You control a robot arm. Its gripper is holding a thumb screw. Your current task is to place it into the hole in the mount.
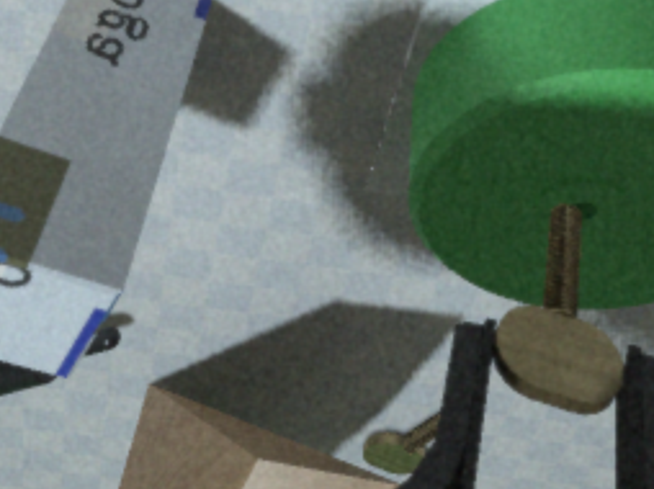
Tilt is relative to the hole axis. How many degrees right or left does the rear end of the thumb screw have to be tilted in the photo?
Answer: 7° right.

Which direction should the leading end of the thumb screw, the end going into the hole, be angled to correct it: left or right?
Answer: left

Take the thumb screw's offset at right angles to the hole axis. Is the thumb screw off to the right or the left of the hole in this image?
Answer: The left

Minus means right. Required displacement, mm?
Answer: -2.7 mm

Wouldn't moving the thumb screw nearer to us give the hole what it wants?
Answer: No

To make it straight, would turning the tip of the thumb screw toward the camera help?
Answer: Yes

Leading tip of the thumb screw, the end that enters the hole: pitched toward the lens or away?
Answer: Away
